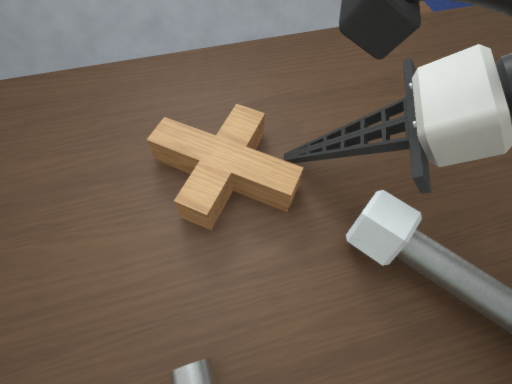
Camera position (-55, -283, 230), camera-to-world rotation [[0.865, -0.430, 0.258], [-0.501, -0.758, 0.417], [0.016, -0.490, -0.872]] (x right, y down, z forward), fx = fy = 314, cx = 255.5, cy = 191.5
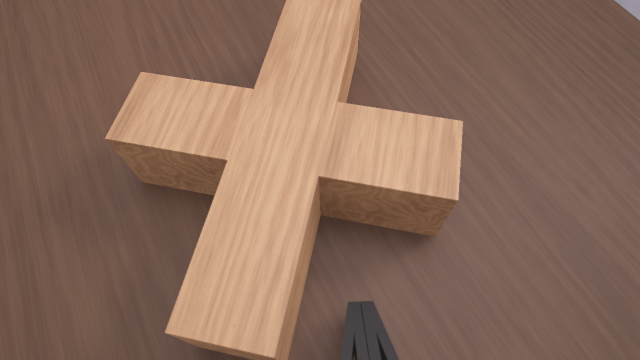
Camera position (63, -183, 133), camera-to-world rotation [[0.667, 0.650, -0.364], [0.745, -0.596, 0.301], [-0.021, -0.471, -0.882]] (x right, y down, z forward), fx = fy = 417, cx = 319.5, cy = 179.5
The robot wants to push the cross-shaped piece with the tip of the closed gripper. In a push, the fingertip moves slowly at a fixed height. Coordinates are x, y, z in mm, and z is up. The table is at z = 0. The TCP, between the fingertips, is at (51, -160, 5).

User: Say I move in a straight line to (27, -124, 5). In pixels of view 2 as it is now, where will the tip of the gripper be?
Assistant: (384, 183)

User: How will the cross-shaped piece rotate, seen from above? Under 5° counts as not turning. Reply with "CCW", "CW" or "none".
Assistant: CCW
